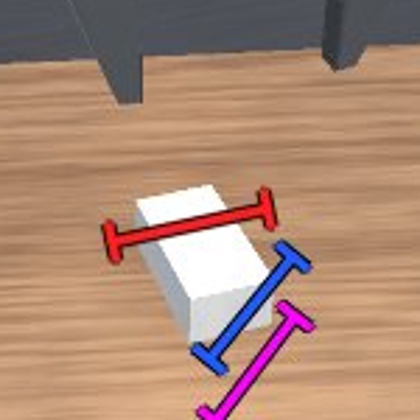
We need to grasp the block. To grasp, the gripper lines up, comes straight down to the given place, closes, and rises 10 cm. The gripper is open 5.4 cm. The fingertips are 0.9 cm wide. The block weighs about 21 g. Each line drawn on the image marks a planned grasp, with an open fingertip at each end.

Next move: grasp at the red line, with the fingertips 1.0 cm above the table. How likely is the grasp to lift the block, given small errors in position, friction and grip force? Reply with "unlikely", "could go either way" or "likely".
likely
